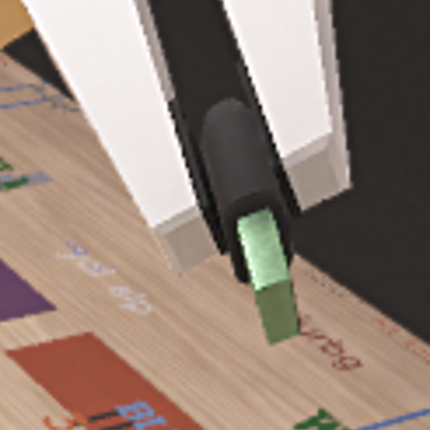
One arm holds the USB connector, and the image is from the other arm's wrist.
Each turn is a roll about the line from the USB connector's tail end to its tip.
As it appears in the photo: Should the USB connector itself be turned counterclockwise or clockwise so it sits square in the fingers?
counterclockwise

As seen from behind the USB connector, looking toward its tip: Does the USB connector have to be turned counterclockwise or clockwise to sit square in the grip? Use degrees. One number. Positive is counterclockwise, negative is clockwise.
-7.4

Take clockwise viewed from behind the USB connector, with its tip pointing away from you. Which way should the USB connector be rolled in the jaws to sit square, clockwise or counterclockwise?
clockwise
